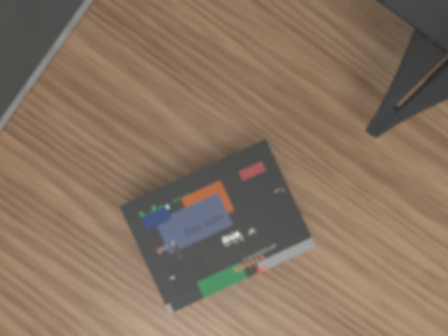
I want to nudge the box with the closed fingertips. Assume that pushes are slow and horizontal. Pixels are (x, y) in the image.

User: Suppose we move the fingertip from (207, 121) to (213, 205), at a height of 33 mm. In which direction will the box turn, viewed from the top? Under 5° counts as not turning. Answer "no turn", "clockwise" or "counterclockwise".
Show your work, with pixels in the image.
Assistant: In the image, it goes mostly down.
The center of mass is at (215, 227).
The push's line passes through the center of mass.
Pushing down, through the center of mass, slides it with almost no turn.
Answer: no turn
